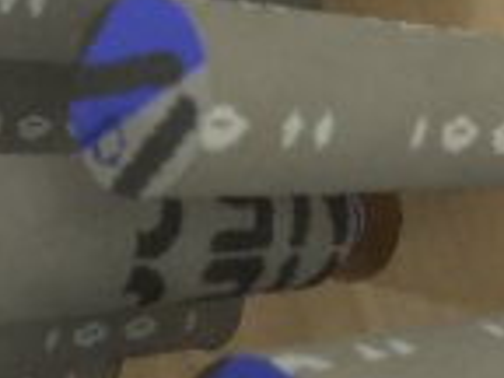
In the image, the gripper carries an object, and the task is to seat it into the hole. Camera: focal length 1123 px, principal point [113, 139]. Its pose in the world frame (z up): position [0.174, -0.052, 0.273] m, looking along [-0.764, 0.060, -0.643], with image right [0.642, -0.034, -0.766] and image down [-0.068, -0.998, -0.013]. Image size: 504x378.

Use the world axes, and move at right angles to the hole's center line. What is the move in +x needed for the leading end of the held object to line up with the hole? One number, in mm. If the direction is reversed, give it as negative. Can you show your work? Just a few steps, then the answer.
Move down in the image ≈ -0.4 mm, along [0.03, -1.00, 0.00]
Move away from the camera ≈ 1.5 mm, along [-1.00, -0.03, 0.00]
x: -0.4 × 0.03 + 1.5 × -1.0 = -1.5 mm
Final answer: -1.5
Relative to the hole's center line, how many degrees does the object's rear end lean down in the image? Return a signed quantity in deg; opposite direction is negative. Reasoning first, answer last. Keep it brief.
Leading end at [345, 219]
30 mm back along its center line: [129, 231]
If it were straight, that would be at [127, 231]
The difference has a component of 0.1 px down in the image
At about 11.53 px/mm, that's 0.1 / 11.53 = 0.0 mm
Its rear end leans asin(0.0 / 30) = 0° that way
Final answer: 0
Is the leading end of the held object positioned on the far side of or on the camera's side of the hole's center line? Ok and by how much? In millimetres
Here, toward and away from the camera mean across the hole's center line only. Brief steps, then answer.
Leading end at [345, 219], hole at [345, 215]
Gap along the axis ≈ 1.9 mm
Pushed straight in, it lands at [357, 219]
Its miss has a component of 11.1 px towards the camera
Scale that way ≈ 7.59 px/mm
Offset = 11.1 / 7.59 = 1.5 mm
Final answer: Camera's side, 1.5 mm
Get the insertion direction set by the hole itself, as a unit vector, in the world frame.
[0.00, 0.00, -1.00]
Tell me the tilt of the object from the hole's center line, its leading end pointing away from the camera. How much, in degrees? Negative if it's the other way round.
1
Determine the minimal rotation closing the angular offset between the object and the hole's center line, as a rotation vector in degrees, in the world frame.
[0, -1, 0]
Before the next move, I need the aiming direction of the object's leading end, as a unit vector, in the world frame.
[-0.01, 0.00, -1.00]
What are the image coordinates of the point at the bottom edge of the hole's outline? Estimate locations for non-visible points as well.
[350, 282]
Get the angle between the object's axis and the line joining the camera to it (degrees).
38°
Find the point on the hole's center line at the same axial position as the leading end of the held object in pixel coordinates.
[334, 216]
